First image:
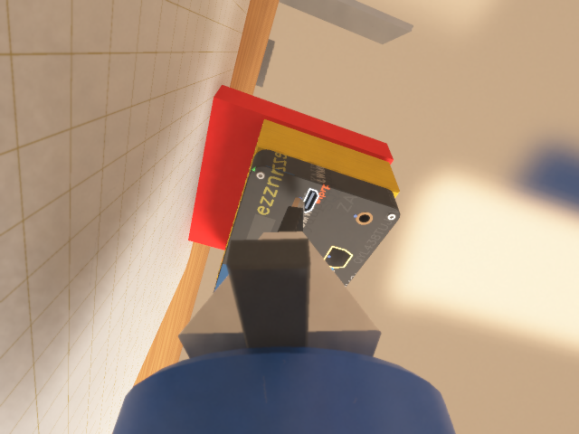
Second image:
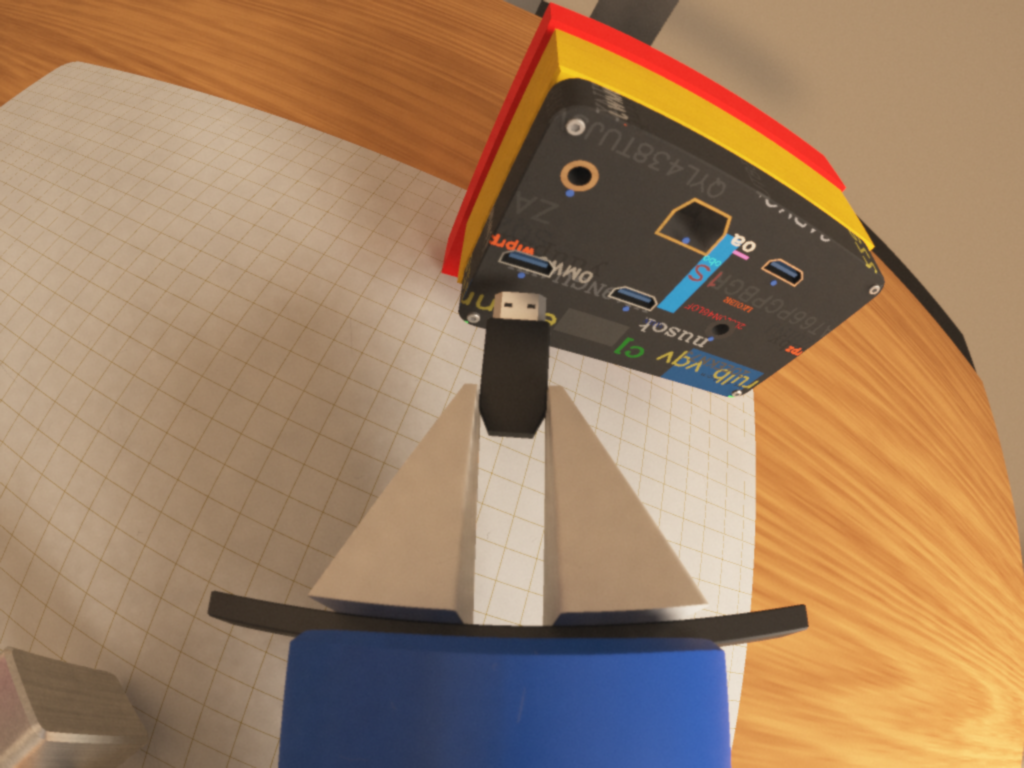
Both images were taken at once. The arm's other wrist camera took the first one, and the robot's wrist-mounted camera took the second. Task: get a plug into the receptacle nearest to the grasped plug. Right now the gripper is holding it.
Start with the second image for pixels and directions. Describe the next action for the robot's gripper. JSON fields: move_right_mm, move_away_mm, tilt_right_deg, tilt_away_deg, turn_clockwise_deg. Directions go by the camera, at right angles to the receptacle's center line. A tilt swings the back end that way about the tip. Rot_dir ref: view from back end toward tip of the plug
{"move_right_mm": 1.7, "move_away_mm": -4.8, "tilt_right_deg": 1, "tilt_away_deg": -11, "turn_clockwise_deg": 20}
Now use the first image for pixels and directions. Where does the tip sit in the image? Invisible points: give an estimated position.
(300, 209)
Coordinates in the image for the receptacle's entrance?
(309, 201)
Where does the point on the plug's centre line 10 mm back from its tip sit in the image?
(295, 221)
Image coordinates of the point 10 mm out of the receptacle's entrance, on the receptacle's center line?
(309, 213)
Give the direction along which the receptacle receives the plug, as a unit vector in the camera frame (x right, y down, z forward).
[0.07, -0.65, 0.76]
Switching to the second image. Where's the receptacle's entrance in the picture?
(528, 262)
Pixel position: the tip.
(520, 296)
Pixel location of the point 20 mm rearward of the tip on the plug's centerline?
(515, 363)
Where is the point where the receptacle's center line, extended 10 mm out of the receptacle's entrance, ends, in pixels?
(527, 288)
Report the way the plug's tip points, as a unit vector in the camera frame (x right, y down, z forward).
[0.07, -0.94, 0.34]
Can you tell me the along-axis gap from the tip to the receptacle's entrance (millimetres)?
8.5
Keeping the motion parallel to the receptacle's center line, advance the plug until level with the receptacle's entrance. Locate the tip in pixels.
(521, 274)
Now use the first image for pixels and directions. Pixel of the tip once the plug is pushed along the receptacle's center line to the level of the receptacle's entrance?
(300, 198)
